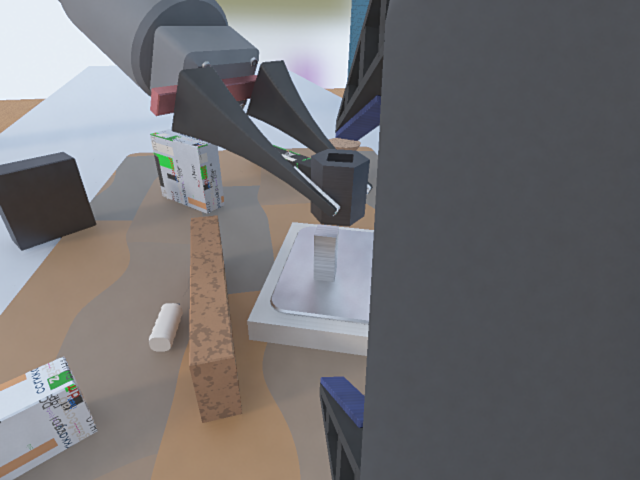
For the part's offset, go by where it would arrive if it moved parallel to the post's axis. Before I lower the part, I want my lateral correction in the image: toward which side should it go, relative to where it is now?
The left.
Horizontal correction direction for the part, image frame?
left
